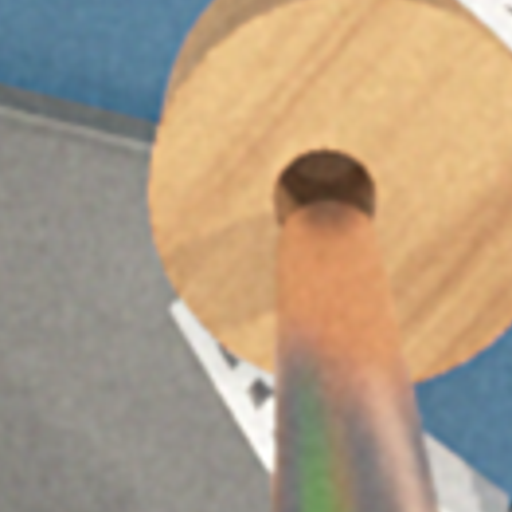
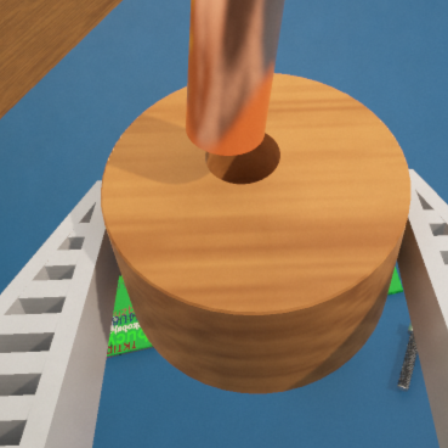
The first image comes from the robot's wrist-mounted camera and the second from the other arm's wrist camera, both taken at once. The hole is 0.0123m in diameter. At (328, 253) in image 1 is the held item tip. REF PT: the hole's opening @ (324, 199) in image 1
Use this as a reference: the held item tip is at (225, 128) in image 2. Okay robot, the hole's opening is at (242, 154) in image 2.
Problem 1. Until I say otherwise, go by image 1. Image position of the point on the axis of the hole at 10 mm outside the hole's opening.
(325, 230)

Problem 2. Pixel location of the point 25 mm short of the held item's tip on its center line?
(333, 307)

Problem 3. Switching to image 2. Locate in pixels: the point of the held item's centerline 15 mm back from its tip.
(233, 43)

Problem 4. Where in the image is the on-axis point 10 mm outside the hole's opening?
(240, 110)

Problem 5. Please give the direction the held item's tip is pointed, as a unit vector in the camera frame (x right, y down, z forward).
[-0.11, 0.79, 0.61]

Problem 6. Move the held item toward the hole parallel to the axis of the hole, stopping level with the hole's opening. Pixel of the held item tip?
(228, 166)

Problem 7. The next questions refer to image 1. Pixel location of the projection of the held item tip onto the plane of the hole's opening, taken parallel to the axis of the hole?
(327, 226)

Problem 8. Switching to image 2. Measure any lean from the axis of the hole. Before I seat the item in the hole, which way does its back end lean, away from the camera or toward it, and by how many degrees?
Away from the camera, by 4.9 degrees.

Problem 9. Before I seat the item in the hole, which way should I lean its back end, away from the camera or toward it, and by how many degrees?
Toward the camera, by 4.9 degrees.

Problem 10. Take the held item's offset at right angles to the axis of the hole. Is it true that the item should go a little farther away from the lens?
Yes

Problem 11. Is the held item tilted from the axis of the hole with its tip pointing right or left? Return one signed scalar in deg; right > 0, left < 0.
-7.8

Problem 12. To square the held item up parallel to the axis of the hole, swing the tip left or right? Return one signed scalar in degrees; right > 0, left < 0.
7.8
